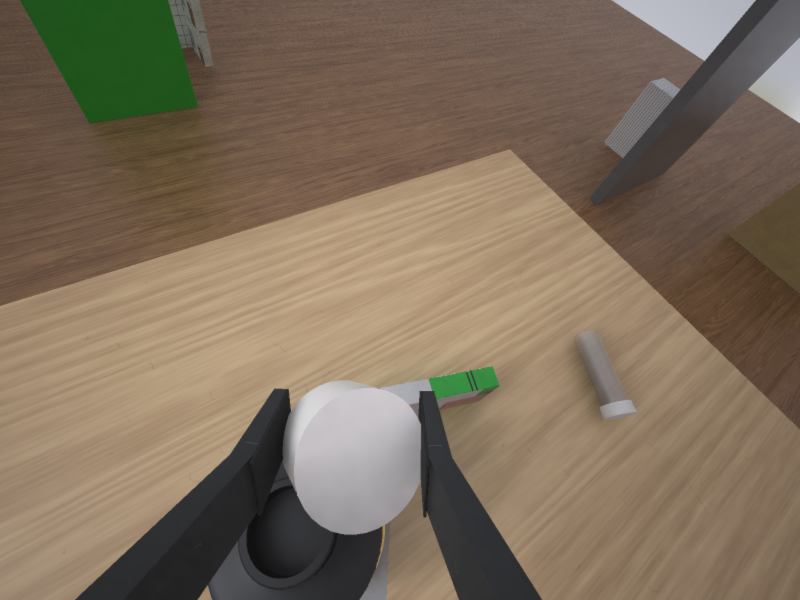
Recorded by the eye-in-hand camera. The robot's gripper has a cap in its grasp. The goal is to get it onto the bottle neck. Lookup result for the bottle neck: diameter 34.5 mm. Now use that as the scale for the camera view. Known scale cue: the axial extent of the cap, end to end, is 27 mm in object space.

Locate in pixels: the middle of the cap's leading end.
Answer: (339, 437)
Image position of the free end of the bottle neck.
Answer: (286, 529)
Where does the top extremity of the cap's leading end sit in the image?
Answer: (350, 381)
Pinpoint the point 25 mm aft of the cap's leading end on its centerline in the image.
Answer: (362, 457)
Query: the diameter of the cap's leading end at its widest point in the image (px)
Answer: 122 px
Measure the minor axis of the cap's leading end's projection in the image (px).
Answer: 105 px
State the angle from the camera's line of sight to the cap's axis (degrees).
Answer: 21°
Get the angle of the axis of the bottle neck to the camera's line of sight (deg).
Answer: 14°
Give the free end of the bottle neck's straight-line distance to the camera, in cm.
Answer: 16.0 cm
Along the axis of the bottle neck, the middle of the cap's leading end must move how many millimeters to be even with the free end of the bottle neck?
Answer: Hard to tell when looking along the axis: roughly 7 to 24 mm. A side view would settle it.
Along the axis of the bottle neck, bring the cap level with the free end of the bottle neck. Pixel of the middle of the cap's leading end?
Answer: (345, 448)
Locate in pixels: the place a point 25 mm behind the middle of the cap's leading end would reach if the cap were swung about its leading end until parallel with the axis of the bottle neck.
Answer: (328, 419)
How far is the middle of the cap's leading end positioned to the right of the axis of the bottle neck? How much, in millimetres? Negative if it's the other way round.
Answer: 18.8
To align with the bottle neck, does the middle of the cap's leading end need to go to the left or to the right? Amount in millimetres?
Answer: Left, 18.8 mm
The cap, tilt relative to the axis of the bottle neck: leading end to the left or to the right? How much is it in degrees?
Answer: Left, 24°
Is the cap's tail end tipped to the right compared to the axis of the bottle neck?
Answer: Yes
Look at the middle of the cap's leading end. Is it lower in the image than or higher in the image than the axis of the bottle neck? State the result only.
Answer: Higher
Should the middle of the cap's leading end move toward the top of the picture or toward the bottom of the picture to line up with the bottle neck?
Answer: Down
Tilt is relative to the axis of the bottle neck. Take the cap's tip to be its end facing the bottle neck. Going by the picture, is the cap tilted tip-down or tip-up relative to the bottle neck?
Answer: tip-up
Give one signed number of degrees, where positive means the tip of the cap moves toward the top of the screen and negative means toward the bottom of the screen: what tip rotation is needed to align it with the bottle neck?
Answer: -22
